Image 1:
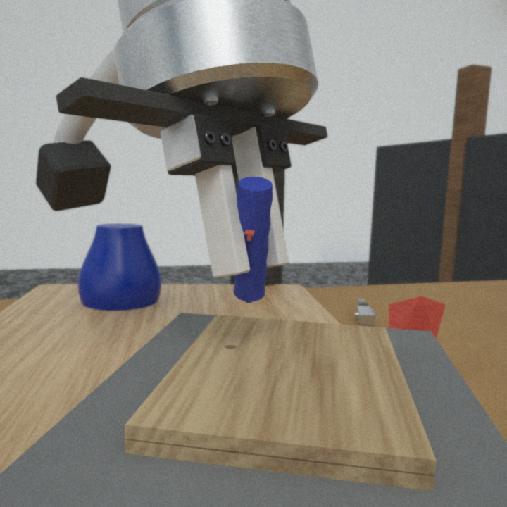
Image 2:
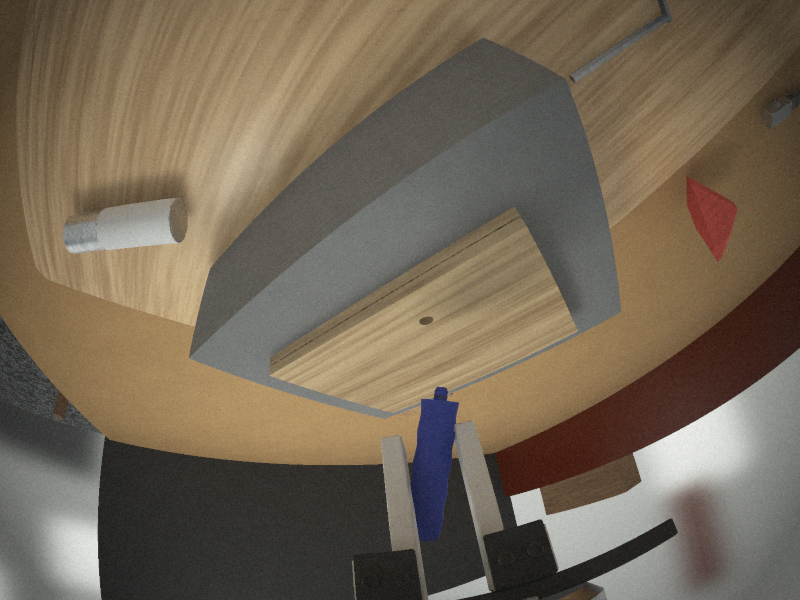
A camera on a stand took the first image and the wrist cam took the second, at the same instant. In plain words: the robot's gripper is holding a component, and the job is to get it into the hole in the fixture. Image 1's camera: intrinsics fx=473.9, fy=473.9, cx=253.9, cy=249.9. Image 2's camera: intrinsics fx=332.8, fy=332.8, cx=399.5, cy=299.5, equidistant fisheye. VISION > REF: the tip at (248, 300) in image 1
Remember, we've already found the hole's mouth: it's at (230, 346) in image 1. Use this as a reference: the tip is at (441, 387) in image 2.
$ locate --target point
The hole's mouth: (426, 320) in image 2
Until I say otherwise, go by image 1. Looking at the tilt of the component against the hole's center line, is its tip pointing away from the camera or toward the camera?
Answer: Away
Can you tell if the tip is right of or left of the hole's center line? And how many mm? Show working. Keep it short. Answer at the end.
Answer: Tip at (248, 300), hole at (230, 346)
Gap along the axis ≈ 22.4 mm
Pushed straight in, it lands at (247, 351)
Its miss has a component of 16.8 px right
Scale that way ≈ 2.32 px/mm
Offset = 16.8 / 2.32 = 7.2 mm
Answer: Right, 7.2 mm
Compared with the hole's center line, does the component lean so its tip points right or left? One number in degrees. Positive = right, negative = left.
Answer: -1
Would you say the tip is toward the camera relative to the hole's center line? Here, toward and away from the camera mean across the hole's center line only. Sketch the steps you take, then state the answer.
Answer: Image 1: tip at (248, 300), hole at (230, 346)
Image 2: tip at (441, 387), hole at (426, 320)
Let g be the gap along the axis, d the offset away from image 1's camera, and s the offset to the right in image 1
s ≈ 7.2 mm
In image 1 it looks 19.1 mm out along the axis: 0.94 g + 0.35 d - 0.01 s = 19.1
In image 2 it looks 0.0 mm across the axis (right is positive): 0.81 d + 0.59 s = 0.0
Solving: g = 22.3 mm, d = -5.2 mm
Answer: Yes
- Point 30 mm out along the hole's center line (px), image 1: (232, 279)
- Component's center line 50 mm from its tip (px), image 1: (254, 192)
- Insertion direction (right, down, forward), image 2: [-0.15, -0.79, 0.60]
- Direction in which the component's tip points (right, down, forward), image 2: [0.13, -0.94, 0.32]
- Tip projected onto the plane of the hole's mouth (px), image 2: (429, 333)
